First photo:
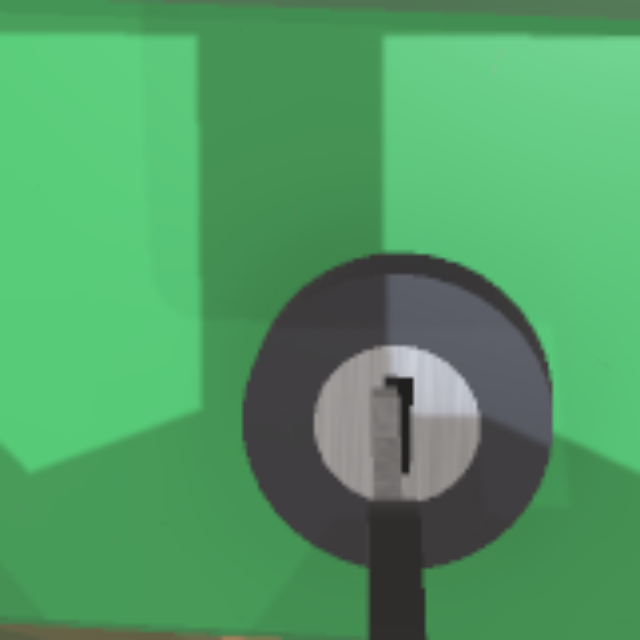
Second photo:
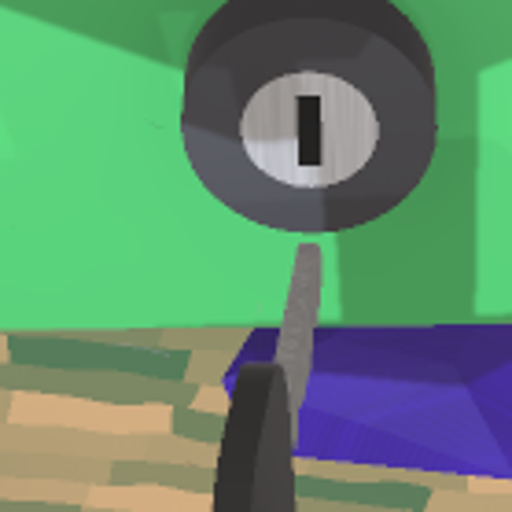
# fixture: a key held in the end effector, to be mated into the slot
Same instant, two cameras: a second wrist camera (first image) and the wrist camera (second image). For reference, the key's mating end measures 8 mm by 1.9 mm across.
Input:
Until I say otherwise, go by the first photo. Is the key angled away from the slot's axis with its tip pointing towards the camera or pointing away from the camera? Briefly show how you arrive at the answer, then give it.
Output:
If it were straight, the key would be seen about 18° from end-on
It's seen about 26° from end-on
Its back end leans 26 - 18 = 8° away from the camera, so its tip points towards the camera
So: Towards
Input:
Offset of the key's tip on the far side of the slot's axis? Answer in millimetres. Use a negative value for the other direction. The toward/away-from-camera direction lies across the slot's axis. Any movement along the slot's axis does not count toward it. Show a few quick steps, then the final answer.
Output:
The first photo: tip at [384, 401], slot at [396, 425]
The second photo: tip at [312, 262], slot at [309, 131]
Let g be the gap along the axis, d the offset away from the first photo's camera, and s the offset to the right in the first photo
s ≈ -1.3 mm
In the first photo it looks -1.6 mm out along the axis: 0.32 g + 0.95 d + 0.01 s = -1.6
In the second photo it looks 12.9 mm out along the axis: 0.58 g - 0.81 d - 0.08 s = 12.9
Solving: g = 13.4 mm, d = -6.2 mm
So: -6.2
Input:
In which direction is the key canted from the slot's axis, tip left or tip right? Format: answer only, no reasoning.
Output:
Left
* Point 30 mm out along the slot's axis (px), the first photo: [371, 558]
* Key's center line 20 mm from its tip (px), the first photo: [388, 532]
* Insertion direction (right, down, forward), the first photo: [0.08, -0.25, 0.96]
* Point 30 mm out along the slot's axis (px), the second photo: [304, 323]
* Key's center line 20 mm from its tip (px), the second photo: [291, 372]
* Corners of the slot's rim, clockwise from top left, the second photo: [295, 95], [320, 95], [322, 165], [298, 165]
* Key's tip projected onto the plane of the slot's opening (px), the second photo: [314, 181]
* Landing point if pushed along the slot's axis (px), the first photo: [395, 353]
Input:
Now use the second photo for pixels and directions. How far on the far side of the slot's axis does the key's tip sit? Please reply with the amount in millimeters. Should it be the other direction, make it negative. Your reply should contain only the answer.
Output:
6.3
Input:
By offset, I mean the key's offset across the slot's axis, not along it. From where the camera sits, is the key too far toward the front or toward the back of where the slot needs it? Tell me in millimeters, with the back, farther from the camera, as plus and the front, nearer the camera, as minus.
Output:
+6.3 mm
